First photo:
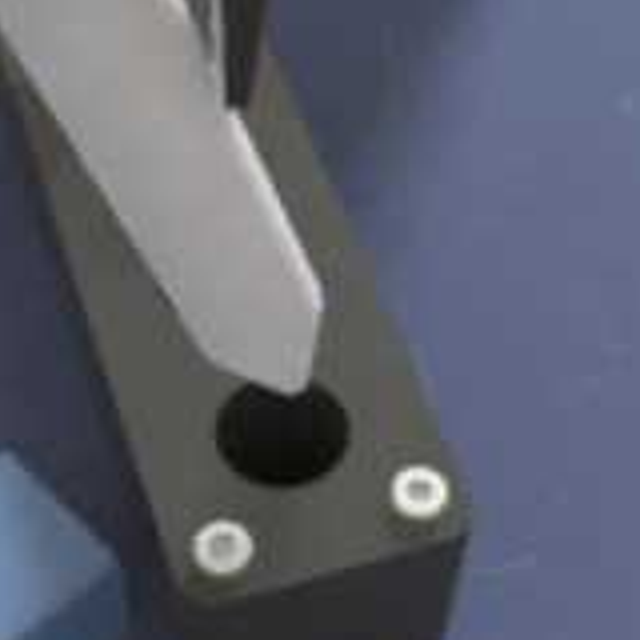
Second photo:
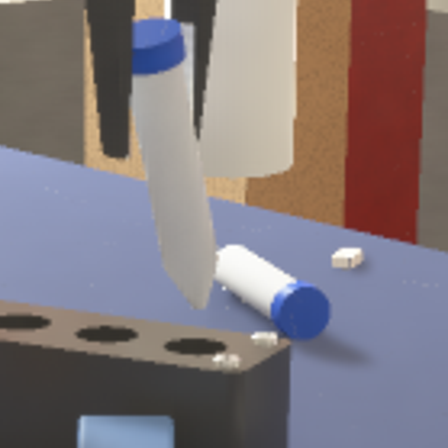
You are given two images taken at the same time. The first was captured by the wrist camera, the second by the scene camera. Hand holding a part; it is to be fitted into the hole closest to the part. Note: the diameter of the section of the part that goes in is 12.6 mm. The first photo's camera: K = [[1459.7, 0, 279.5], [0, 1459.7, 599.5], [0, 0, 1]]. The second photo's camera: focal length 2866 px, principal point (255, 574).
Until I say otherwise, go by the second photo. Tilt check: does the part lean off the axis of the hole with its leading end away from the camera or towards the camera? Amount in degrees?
Away, 15°
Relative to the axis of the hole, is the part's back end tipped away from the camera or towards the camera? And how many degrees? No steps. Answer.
Towards, 15°
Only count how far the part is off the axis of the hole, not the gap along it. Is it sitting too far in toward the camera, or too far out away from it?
Too far out away from it
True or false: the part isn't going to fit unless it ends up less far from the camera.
True
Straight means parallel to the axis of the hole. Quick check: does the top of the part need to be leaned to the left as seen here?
No.
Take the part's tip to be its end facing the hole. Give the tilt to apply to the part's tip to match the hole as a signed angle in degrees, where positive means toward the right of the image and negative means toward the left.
-11°
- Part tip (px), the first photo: (293, 380)
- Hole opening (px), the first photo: (282, 431)
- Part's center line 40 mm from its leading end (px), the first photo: (141, 101)
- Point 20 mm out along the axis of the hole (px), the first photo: (283, 312)
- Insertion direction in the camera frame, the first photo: [0.00, 0.46, 0.89]
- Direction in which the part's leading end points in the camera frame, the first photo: [0.31, 0.42, 0.86]
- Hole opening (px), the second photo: (195, 346)
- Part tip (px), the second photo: (199, 306)
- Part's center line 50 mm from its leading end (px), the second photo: (160, 105)
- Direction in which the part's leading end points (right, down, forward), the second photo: [0.16, 0.81, 0.56]
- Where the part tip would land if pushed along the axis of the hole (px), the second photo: (199, 346)
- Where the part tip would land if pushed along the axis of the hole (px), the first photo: (292, 432)
